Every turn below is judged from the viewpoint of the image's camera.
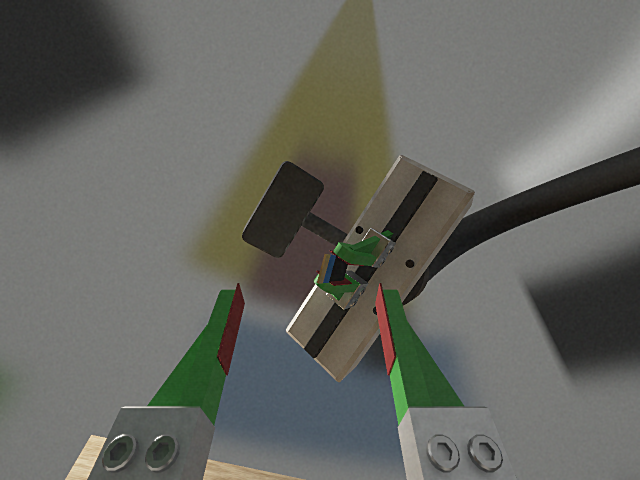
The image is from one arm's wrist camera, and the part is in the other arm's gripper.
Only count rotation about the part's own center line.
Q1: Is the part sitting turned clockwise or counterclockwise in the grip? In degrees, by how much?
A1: counterclockwise, 19°
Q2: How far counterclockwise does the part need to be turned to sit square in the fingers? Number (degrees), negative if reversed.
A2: -19
